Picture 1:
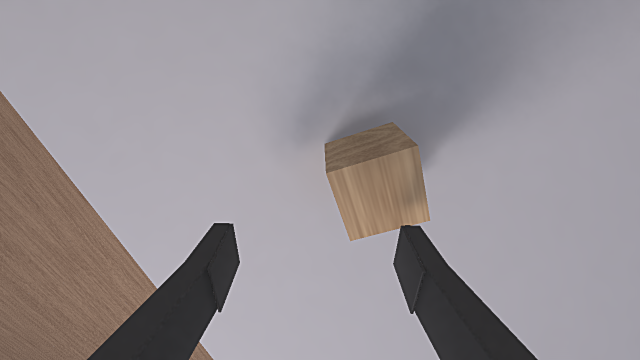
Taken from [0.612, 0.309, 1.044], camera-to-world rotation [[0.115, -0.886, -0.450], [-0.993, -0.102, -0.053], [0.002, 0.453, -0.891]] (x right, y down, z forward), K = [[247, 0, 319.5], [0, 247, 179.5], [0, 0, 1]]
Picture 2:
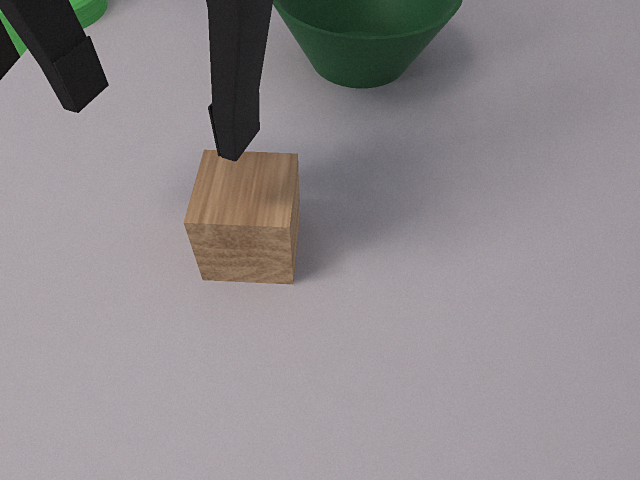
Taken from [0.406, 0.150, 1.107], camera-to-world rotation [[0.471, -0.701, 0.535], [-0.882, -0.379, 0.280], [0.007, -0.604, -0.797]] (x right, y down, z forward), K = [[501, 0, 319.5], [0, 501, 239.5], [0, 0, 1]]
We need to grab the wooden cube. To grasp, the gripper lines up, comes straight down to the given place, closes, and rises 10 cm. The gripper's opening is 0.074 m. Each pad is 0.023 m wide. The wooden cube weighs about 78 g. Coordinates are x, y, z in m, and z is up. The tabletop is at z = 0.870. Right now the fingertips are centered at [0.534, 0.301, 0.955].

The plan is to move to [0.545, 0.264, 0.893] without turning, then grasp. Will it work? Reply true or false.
true
